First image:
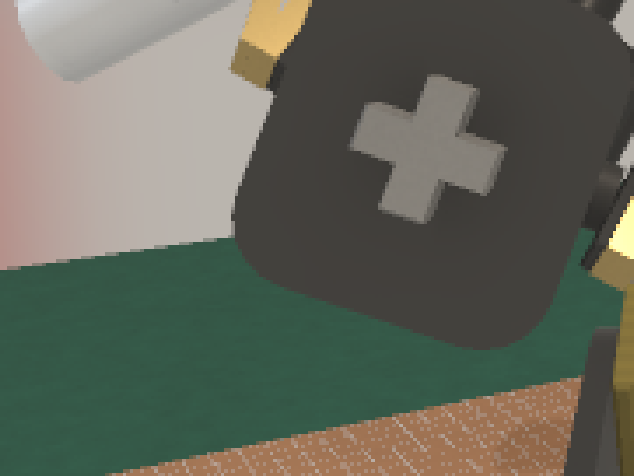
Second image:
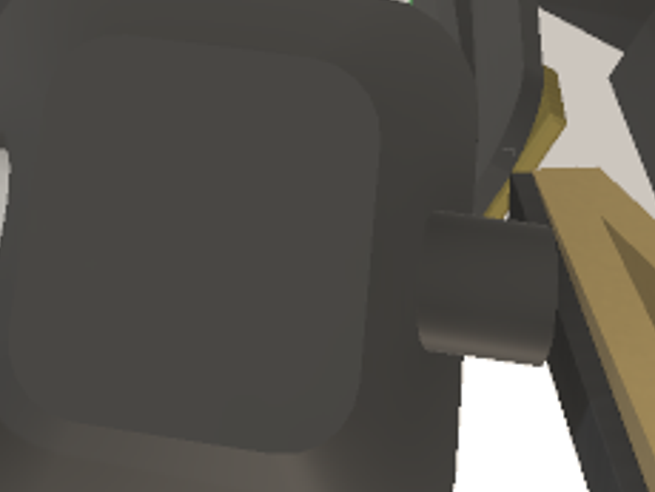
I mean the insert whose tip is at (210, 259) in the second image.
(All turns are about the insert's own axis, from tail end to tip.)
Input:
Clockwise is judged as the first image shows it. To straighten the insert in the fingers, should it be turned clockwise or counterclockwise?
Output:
Clockwise

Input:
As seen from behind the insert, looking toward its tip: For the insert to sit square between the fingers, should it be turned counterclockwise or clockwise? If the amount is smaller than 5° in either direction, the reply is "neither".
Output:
Counterclockwise

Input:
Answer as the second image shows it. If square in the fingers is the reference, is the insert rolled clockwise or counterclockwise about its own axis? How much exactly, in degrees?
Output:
Clockwise, 10°

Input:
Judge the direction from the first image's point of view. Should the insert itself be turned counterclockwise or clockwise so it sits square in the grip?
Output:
Clockwise

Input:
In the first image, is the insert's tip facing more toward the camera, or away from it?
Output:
Toward
